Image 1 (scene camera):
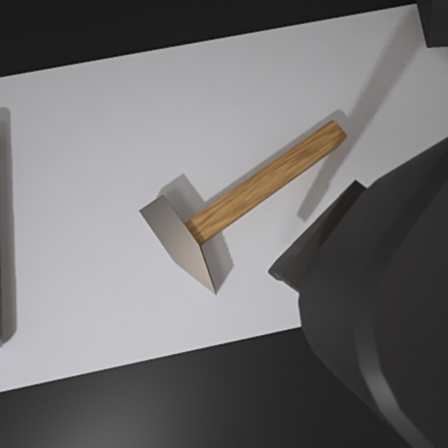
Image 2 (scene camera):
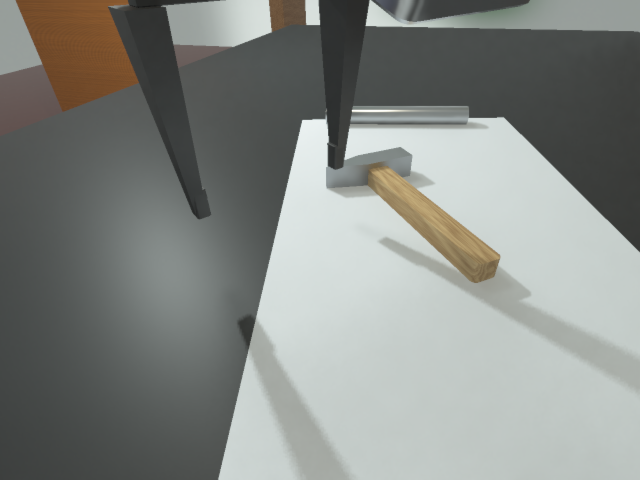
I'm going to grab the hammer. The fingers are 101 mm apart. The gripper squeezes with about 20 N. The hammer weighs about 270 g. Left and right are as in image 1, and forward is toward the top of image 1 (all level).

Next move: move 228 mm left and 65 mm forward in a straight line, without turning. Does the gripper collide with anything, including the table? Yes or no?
No
